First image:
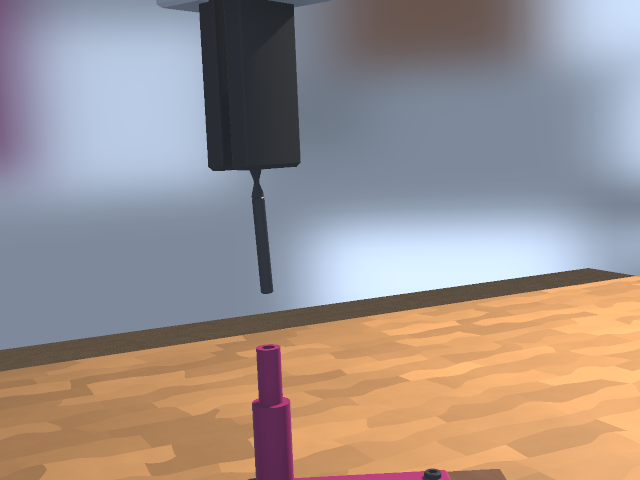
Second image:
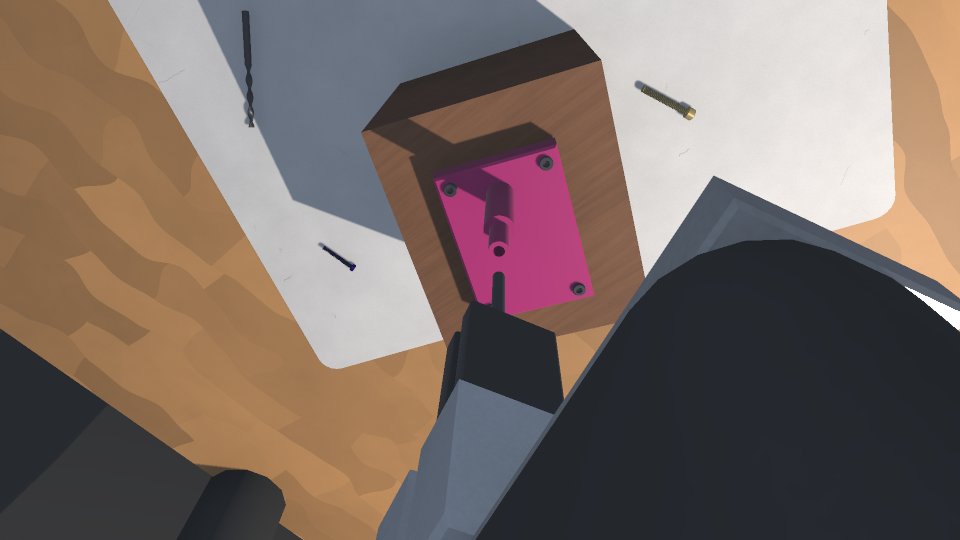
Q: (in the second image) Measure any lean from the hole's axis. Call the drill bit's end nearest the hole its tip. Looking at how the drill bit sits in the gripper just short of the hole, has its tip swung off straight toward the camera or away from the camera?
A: Its tip has swung 3° away from the camera.
